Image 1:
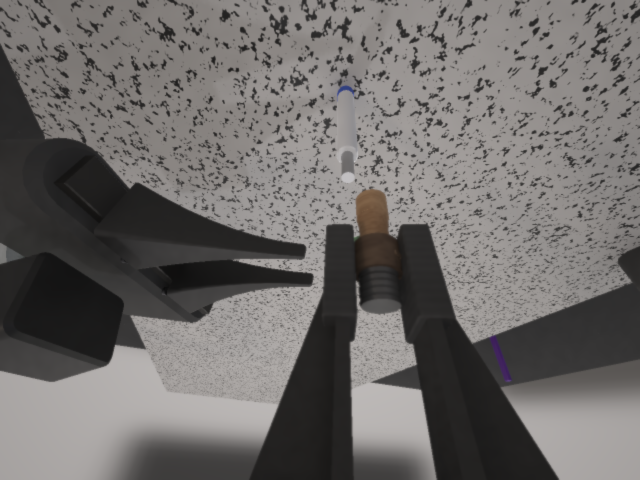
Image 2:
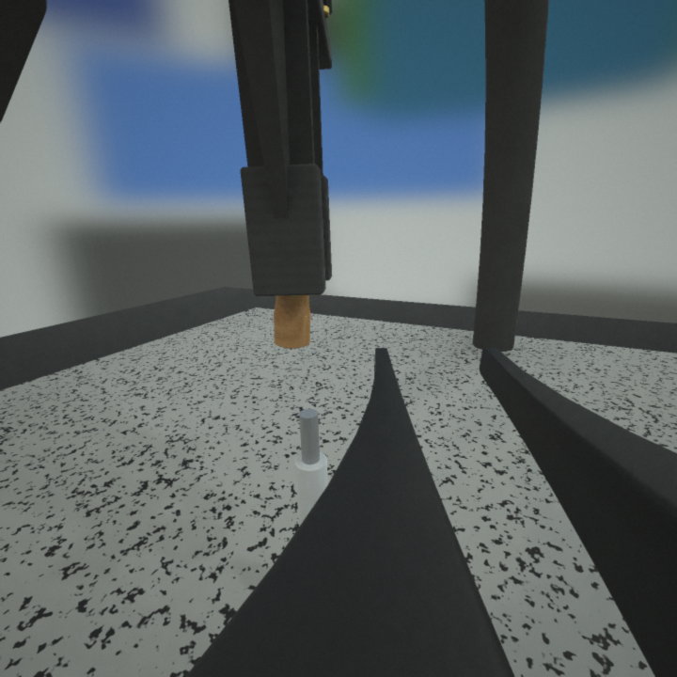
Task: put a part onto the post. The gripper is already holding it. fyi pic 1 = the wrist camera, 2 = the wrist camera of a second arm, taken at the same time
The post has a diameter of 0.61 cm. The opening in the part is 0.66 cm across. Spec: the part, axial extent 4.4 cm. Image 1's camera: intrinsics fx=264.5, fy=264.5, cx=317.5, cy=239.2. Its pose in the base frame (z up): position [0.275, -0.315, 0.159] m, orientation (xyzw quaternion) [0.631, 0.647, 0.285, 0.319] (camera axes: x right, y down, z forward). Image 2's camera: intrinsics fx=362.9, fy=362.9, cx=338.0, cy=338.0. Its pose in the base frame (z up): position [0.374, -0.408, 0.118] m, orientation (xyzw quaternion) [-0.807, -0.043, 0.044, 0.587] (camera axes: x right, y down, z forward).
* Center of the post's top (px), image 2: (308, 413)
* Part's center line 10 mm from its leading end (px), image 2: (292, 313)
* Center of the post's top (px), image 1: (347, 177)
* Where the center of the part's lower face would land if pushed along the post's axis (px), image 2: (295, 401)
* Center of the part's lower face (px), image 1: (370, 199)
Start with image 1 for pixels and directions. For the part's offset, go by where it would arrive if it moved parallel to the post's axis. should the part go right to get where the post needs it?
no
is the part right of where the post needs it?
yes
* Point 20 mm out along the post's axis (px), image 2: (305, 355)
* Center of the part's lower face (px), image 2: (292, 342)
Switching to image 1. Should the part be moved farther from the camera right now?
Yes
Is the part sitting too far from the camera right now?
No
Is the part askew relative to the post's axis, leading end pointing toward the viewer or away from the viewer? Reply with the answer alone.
Toward
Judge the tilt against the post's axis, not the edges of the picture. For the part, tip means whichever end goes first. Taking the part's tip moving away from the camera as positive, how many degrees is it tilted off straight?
-4°
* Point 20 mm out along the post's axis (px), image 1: (348, 207)
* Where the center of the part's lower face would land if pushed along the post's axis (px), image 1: (367, 167)
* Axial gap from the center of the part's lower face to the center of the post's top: 21 mm
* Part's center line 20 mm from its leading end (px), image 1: (374, 241)
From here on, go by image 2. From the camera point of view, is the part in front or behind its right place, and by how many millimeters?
Behind, 9 mm
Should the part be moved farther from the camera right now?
No
